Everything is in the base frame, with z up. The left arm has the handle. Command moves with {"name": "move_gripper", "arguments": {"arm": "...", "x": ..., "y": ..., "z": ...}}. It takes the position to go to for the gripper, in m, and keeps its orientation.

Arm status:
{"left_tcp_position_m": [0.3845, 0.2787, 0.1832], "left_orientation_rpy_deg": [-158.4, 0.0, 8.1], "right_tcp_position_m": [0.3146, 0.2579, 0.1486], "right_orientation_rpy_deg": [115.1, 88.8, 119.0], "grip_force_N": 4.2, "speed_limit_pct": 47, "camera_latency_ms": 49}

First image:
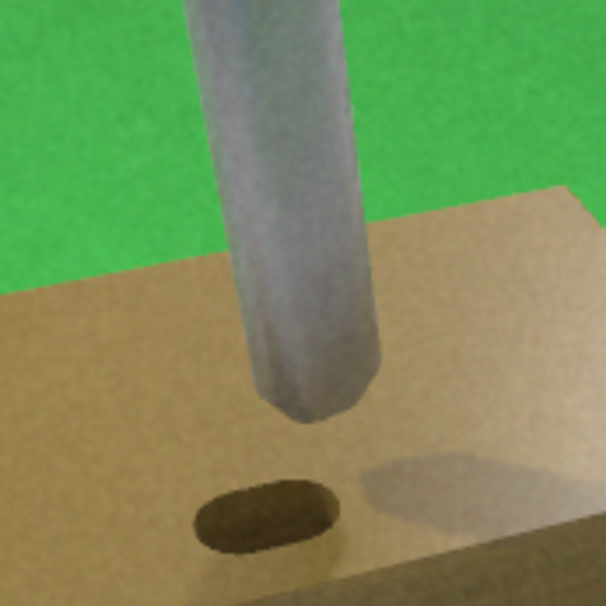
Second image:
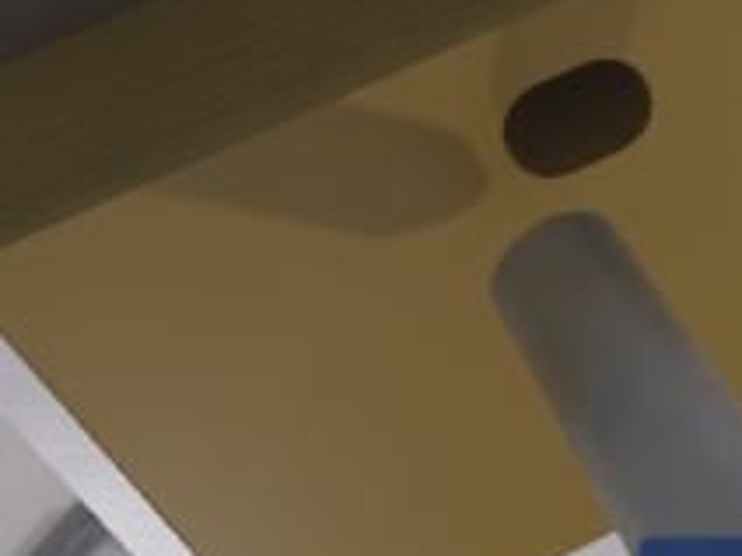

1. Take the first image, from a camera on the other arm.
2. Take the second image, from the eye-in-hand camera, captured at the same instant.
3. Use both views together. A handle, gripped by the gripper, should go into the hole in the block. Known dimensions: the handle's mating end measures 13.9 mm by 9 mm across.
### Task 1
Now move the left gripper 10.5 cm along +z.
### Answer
{"name": "move_gripper", "arguments": {"arm": "left", "x": 0.3845, "y": 0.2787, "z": 0.2882}}
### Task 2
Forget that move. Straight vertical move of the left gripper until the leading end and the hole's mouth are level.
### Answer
{"name": "move_gripper", "arguments": {"arm": "left", "x": 0.3845, "y": 0.2787, "z": 0.1755}}
